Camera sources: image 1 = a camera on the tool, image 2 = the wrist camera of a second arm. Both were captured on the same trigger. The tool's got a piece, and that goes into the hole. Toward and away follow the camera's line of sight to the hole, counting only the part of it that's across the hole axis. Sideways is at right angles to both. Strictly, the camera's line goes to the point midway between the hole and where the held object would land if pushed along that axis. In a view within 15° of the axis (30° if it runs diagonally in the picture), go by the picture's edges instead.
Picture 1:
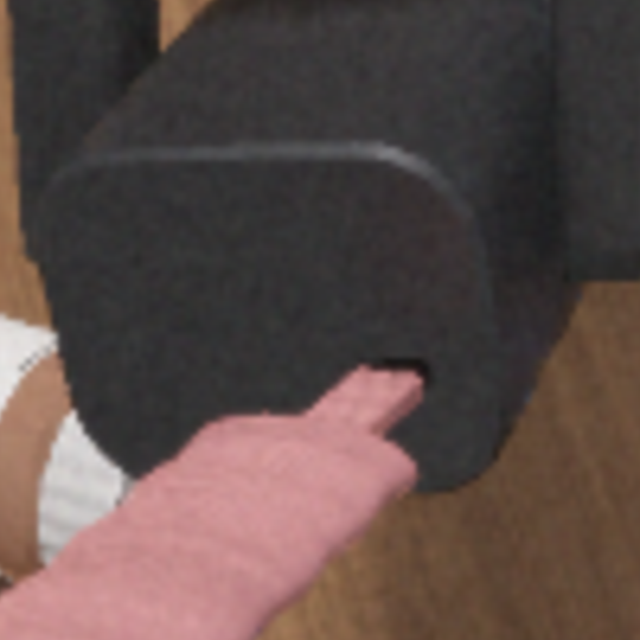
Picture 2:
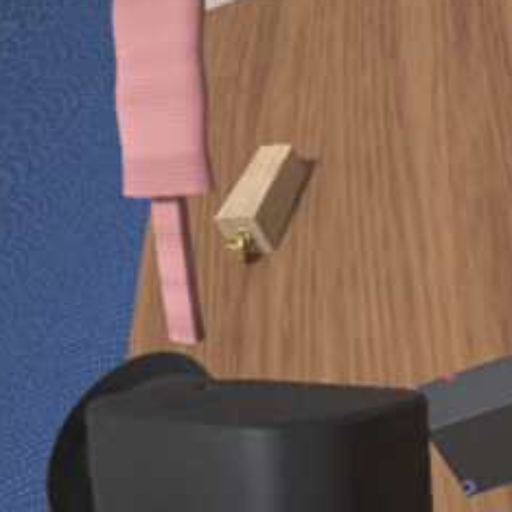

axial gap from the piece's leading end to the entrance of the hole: 3.9 mm
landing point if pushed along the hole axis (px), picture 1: (412, 345)

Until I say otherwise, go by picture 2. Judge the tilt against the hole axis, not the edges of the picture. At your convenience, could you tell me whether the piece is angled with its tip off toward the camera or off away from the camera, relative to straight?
Away

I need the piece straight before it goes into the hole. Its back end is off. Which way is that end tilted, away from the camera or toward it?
Toward the camera.
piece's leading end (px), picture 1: (389, 384)
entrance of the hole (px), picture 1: (394, 375)
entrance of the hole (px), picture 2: (214, 388)
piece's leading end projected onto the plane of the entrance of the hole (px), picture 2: (189, 389)
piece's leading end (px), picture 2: (188, 340)
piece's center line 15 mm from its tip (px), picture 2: (164, 151)

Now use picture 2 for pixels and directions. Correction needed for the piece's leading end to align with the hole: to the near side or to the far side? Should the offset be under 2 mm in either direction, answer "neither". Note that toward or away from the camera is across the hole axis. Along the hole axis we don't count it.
neither
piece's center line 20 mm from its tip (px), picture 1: (238, 519)

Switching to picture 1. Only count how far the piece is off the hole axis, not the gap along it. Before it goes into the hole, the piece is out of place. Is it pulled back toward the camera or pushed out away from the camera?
Pulled back

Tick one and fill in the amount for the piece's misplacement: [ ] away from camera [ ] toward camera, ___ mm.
Toward camera, 2.2 mm
